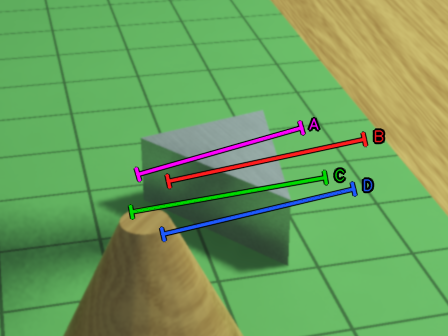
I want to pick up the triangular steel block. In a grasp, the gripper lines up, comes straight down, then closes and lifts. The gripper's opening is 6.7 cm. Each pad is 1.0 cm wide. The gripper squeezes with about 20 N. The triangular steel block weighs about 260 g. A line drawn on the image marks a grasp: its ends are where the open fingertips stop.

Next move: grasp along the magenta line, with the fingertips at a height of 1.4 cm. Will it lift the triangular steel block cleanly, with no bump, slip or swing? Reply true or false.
true
